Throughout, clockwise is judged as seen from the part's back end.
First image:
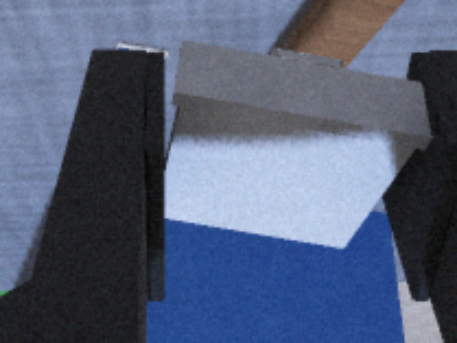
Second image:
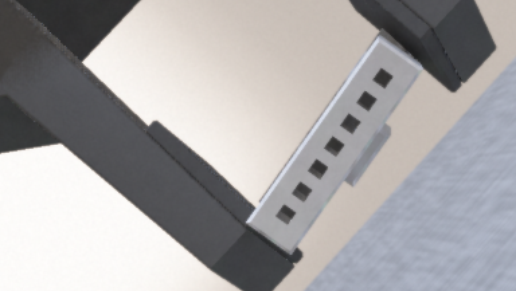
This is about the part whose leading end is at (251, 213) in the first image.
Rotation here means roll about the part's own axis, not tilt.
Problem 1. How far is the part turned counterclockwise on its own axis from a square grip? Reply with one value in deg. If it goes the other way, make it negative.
-8
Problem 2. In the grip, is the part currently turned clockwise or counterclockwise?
clockwise
